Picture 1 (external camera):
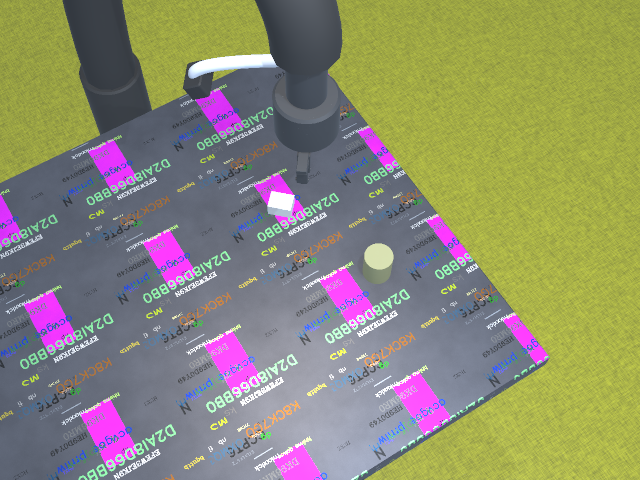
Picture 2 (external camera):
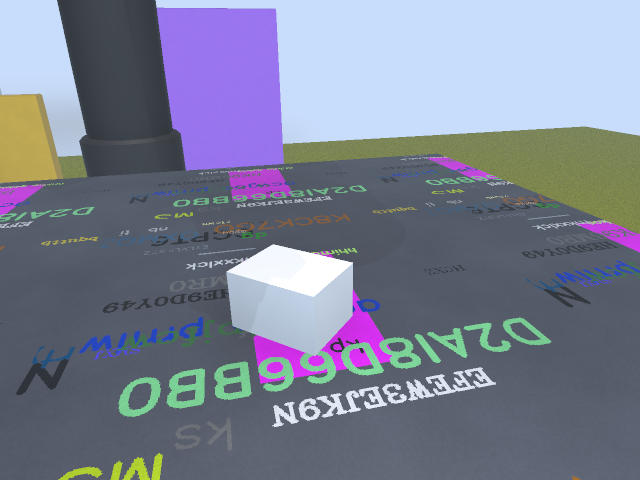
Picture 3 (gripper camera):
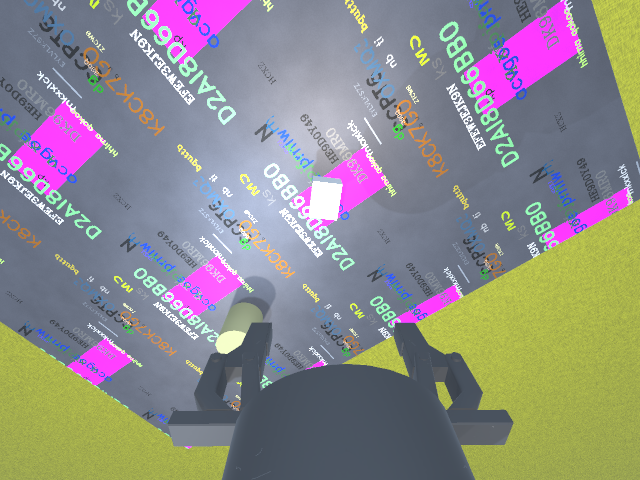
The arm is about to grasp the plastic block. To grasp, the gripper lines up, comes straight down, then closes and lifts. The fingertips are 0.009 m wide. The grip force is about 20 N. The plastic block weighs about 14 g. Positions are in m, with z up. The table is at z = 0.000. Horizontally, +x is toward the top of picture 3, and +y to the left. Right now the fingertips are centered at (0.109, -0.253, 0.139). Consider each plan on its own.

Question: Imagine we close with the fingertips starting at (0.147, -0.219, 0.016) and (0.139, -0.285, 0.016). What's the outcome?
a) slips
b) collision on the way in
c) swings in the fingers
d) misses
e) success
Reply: e

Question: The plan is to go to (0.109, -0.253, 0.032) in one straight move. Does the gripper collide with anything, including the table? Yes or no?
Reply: No

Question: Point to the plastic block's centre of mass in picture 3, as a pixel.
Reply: (324, 197)

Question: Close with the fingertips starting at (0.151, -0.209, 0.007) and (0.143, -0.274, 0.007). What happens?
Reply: It's held firmly, and lifts cleanly.
